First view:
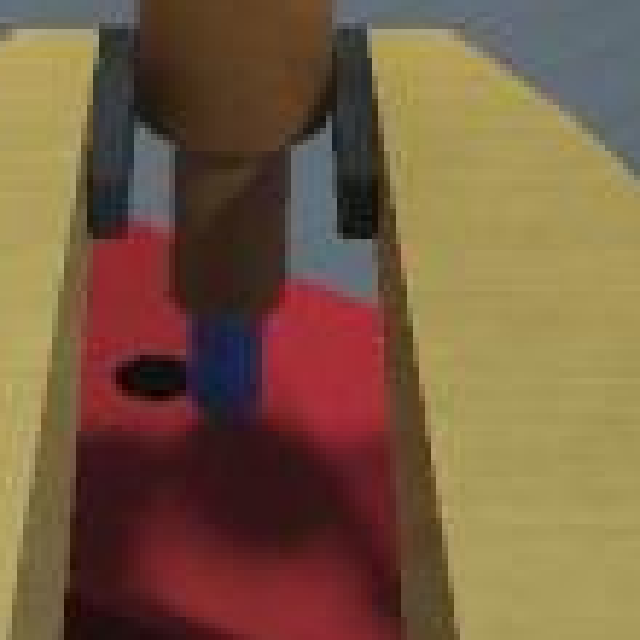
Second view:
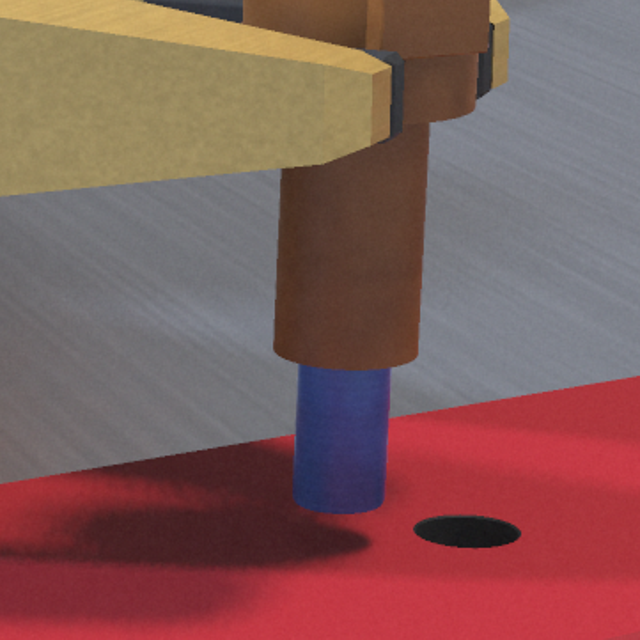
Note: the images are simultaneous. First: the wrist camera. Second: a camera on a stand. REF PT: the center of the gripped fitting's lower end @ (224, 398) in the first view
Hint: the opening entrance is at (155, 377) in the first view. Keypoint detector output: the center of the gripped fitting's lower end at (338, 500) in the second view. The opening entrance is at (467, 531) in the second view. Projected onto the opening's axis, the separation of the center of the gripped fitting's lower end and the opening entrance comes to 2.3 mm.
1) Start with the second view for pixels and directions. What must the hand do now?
Move the gripped fitting 7 mm right and 3 mm away from the camera. Then slide it straight in.
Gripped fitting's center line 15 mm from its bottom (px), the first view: (230, 204)
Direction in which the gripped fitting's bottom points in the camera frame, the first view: [-0.02, 0.89, 0.46]
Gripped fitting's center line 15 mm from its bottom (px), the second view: (351, 229)
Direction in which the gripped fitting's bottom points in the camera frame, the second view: [-0.07, 0.98, 0.21]
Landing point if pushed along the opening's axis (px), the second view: (336, 541)
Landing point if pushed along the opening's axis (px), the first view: (223, 426)
